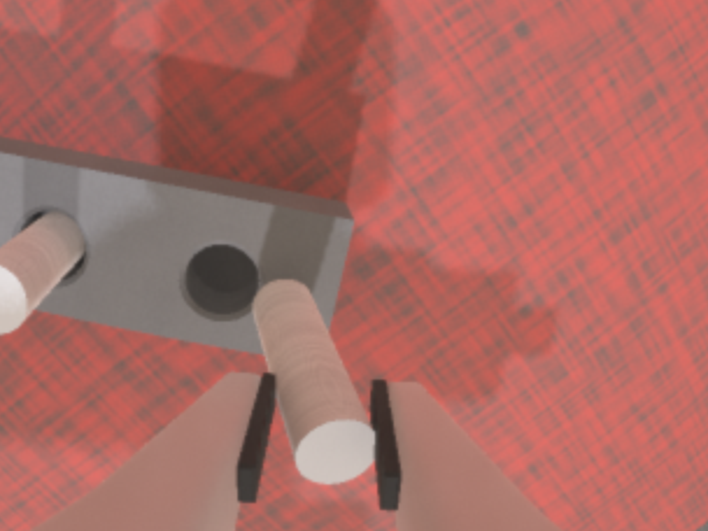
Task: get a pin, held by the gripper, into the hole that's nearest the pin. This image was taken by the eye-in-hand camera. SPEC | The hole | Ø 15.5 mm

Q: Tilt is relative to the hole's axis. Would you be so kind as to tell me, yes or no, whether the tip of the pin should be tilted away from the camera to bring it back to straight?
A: Yes
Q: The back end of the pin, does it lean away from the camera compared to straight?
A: Yes
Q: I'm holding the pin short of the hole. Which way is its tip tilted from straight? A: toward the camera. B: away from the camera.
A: A
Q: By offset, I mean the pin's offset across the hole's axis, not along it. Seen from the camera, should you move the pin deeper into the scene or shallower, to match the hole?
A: Shallower
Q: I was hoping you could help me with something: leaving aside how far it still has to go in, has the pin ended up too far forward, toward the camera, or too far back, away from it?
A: back
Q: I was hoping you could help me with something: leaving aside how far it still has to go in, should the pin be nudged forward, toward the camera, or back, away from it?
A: forward
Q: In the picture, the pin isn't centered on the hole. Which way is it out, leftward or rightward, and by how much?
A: Rightward, 13.0 mm
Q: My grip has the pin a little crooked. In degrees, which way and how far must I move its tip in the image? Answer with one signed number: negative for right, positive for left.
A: -10°
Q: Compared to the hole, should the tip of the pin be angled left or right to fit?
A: Right.
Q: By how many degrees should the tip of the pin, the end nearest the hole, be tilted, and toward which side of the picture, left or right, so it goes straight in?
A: 10° to the right
